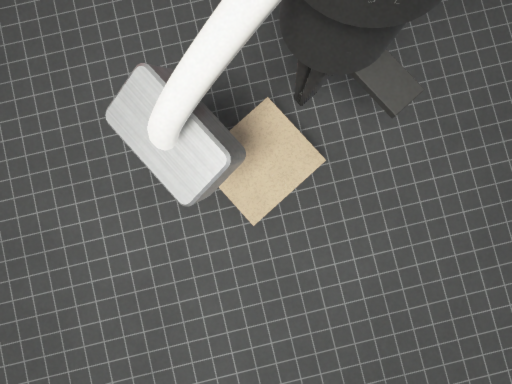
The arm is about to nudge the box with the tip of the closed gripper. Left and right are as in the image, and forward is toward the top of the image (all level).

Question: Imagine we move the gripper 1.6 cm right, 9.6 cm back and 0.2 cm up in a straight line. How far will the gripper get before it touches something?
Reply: About 3.7 cm
